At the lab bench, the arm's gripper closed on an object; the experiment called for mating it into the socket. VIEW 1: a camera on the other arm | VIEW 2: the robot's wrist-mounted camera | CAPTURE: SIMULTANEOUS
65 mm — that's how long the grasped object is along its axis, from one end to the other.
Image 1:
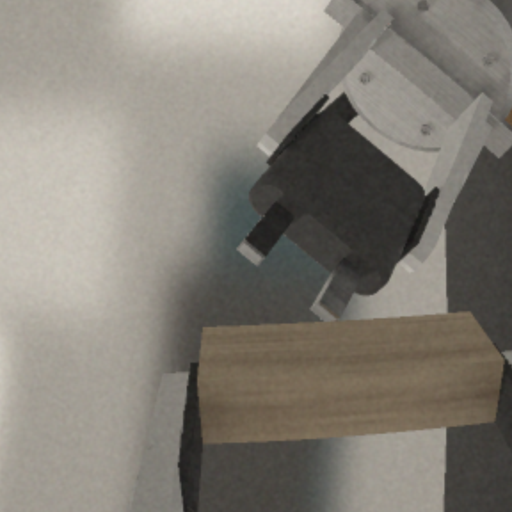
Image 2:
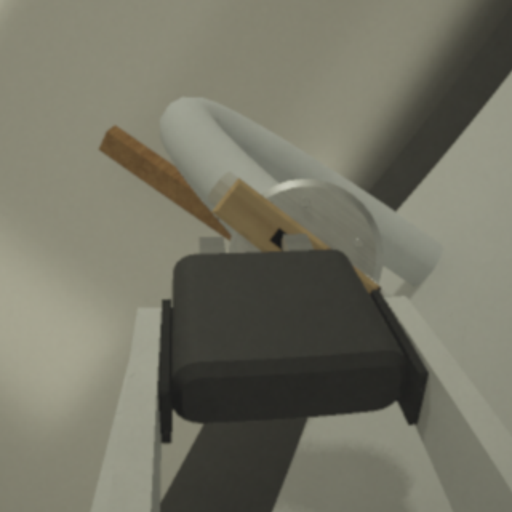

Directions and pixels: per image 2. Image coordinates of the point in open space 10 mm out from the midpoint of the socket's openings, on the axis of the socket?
(312, 263)
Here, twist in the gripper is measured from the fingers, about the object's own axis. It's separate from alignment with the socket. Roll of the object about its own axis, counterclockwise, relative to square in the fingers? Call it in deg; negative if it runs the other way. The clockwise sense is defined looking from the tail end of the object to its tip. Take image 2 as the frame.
0
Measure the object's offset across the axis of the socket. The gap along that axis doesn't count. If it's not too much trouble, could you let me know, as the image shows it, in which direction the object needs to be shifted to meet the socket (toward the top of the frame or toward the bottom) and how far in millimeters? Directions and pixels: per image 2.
Toward the bottom of the frame, 6 mm
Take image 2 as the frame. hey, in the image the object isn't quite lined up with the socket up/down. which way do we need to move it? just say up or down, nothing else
down
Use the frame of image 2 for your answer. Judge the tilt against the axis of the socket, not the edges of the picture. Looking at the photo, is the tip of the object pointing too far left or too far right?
It's pointing too far left.
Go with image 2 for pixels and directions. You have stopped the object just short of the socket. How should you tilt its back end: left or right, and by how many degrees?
Left, 12°
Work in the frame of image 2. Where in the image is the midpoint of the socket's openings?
(312, 264)
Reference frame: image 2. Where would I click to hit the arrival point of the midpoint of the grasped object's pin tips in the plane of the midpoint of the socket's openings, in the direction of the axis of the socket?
(260, 245)
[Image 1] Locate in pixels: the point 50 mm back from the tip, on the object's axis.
(353, 183)
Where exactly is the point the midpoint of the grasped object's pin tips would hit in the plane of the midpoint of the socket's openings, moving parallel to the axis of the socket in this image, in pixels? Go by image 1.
(294, 325)
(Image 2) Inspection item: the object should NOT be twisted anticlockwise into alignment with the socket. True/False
True
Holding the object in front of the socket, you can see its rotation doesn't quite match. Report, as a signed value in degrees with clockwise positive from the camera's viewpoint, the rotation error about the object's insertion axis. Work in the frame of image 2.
-37 degrees
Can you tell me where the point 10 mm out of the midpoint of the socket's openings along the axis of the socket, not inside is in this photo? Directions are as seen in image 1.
(363, 322)
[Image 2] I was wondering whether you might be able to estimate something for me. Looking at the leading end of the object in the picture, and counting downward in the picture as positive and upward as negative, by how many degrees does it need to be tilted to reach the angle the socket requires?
+27°
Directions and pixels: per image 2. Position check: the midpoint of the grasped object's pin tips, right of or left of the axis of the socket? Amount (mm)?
left, 16 mm
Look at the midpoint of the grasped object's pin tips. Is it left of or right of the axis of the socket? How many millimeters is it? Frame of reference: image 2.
left, 16 mm
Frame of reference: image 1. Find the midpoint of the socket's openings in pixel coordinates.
(372, 343)
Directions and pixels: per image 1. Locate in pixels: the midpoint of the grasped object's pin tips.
(287, 284)
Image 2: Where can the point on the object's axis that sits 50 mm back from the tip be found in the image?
(281, 349)
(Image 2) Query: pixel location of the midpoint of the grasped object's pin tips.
(252, 241)
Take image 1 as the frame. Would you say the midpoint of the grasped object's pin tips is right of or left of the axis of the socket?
left
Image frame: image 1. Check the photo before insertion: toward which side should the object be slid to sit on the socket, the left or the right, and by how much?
The right, 14 mm
